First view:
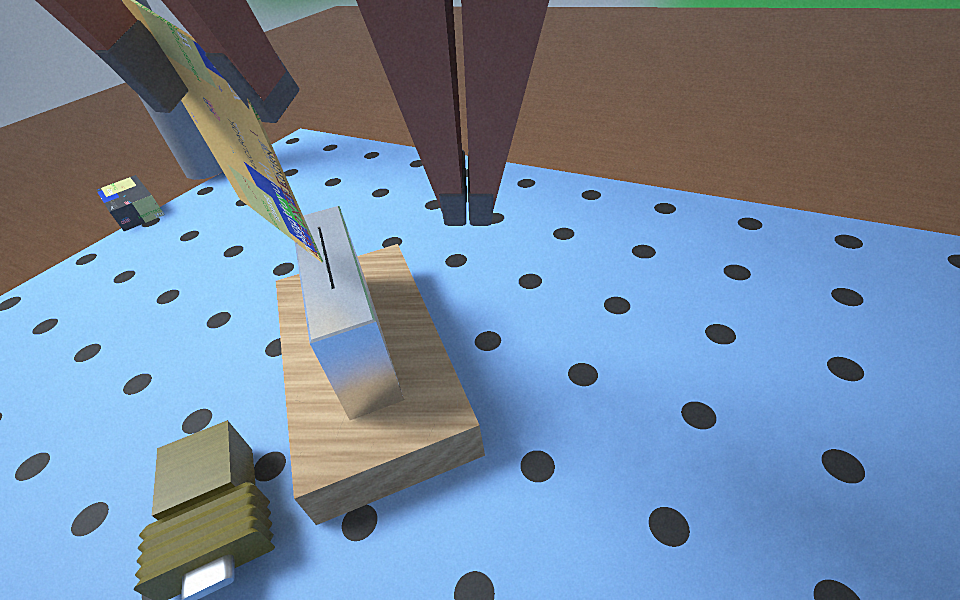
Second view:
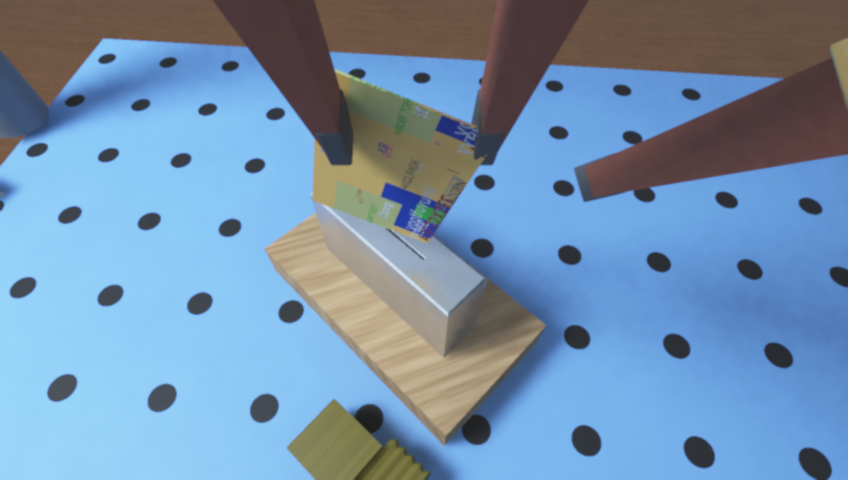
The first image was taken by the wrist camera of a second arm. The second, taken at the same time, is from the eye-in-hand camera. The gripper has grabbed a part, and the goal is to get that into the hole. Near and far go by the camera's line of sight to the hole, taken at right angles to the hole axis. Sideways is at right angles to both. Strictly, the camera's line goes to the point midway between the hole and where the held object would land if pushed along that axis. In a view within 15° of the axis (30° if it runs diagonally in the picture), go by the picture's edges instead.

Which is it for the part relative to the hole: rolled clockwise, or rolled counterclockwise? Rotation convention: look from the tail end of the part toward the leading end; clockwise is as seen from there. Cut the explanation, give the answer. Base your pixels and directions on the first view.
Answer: Counterclockwise
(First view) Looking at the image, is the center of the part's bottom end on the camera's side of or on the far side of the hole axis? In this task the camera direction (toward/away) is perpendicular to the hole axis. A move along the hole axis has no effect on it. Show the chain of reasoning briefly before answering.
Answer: The first view: leading end at (280, 229), hole at (325, 254)
The second view: leading end at (370, 221), hole at (385, 226)
Let g be the gap along the axis, d the offset away from the first view's camera, and s the offset to the right in the first view
s ≈ -13.6 mm
In the first view it looks 16.4 mm out along the axis: 0.84 g + 0.54 d + 0.02 s = 16.4
In the second view it looks -6.2 mm across the axis (right is positive): -0.69 d + 0.72 s = -6.2
Solving: g = 23.2 mm, d = -5.2 mm
=> Camera's side
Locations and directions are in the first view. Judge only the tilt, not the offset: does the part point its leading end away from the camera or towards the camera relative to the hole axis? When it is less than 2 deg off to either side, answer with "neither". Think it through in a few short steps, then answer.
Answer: If it were straight, the part would be seen about 62° from end-on
It's seen about 44° from end-on
Its tail end leans 62 - 44 = 18° towards the camera, so its leading end points away from the camera
=> Away
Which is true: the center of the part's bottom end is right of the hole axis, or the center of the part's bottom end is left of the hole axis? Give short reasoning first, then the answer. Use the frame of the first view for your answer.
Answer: Leading end at (280, 229), hole at (325, 254)
Gap along the axis ≈ 23.1 mm
Pushed straight in, it lands at (299, 271)
Its miss has a component of 30.3 px left
Scale that way ≈ 2.22 px/mm
Offset = 30.3 / 2.22 = 13.6 mm
=> Left
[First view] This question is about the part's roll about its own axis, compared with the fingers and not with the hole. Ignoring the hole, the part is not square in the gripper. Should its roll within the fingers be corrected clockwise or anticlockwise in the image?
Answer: Anticlockwise
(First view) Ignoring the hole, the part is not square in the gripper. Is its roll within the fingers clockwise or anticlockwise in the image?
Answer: Clockwise
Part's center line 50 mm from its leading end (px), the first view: (229, 133)
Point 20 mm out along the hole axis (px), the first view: (311, 219)
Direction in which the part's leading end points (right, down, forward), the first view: [-0.03, 0.51, 0.86]
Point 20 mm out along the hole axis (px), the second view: (382, 201)
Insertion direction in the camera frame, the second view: [0.00, 0.56, 0.83]
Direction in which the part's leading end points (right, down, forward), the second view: [-0.23, 0.36, 0.91]
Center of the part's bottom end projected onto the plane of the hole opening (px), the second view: (375, 249)
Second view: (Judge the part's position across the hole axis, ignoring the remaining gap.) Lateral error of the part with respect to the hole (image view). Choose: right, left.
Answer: Left
